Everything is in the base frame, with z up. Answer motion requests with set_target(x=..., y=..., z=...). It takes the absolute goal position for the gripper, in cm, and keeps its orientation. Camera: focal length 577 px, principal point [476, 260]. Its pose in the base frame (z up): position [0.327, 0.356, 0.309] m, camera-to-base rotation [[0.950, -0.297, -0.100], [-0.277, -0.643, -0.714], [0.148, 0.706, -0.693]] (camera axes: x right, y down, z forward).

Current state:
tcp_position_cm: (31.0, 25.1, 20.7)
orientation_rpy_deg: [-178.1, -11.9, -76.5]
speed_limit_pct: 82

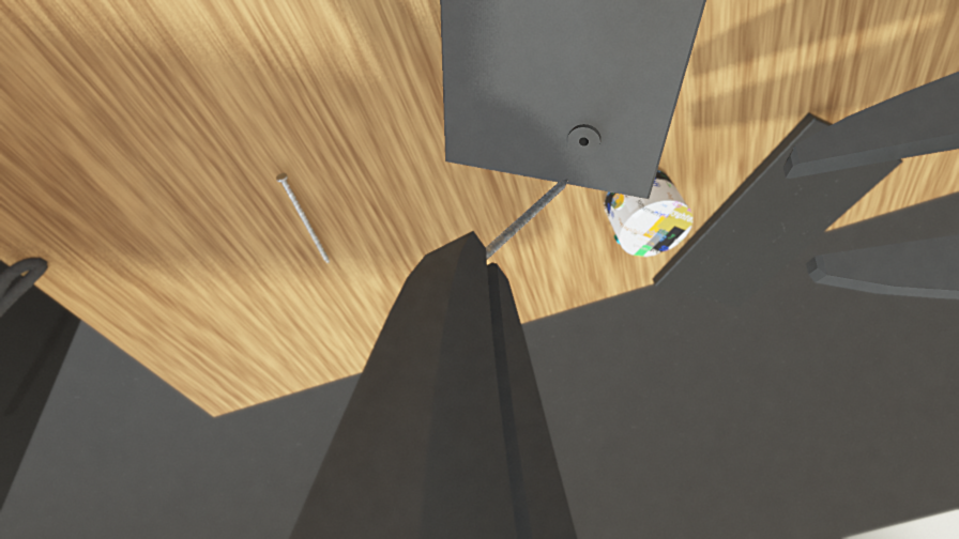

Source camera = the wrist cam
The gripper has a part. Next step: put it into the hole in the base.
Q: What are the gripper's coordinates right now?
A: (31.0, 25.1, 20.7)
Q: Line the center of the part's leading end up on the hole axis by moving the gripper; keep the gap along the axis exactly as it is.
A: set_target(x=31.4, y=25.8, z=20.8)
